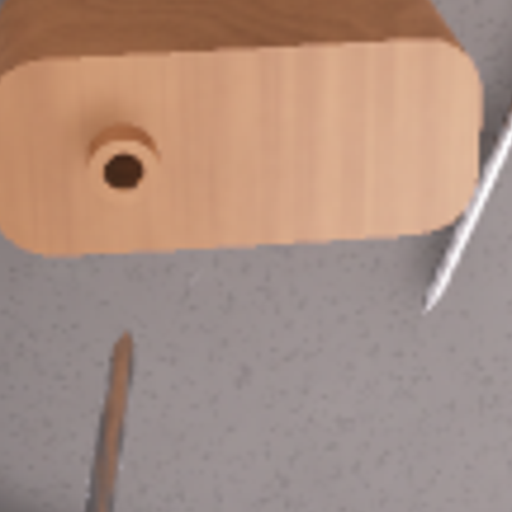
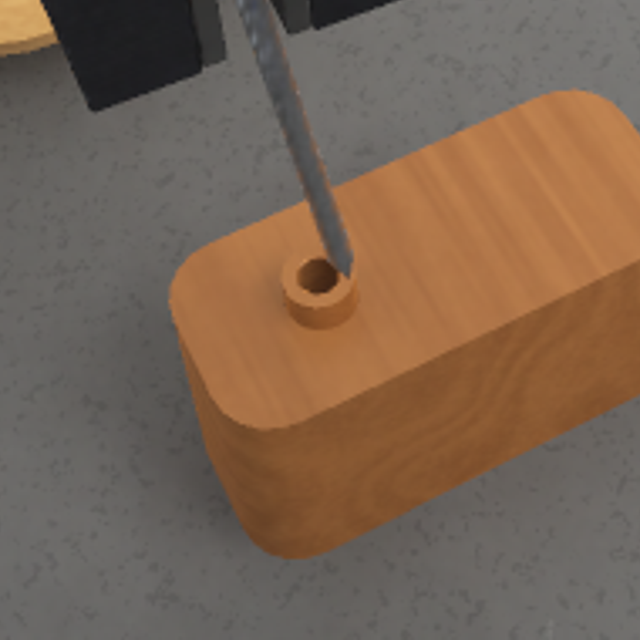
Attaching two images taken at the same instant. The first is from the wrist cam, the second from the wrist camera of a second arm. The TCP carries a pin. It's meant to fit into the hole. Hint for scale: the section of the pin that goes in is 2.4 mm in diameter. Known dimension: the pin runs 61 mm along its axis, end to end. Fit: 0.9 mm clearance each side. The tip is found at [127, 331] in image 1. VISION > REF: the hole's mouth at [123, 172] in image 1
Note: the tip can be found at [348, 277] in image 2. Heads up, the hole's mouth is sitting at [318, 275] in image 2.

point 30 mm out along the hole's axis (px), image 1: [136, 316]
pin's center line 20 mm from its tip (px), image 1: [109, 443]
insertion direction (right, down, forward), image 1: [0.00, -0.30, 0.96]
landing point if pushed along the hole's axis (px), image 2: [359, 361]
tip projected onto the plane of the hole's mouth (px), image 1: [122, 263]
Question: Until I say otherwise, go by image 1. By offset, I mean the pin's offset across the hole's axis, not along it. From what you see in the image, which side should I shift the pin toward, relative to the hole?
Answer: The right
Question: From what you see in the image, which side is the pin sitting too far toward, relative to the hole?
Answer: The left
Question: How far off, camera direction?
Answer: 10.6 mm too far from the camera.
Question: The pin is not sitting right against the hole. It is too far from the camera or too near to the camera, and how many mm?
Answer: Too far from the camera, by 10.6 mm.
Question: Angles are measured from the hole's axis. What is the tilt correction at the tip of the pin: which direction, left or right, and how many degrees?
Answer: Left, 6°
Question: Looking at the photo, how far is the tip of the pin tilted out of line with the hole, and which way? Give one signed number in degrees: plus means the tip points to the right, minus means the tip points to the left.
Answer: 6°
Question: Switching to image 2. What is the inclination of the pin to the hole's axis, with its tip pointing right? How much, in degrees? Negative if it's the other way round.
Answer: +6
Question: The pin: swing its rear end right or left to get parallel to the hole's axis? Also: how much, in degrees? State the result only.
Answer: 6° right
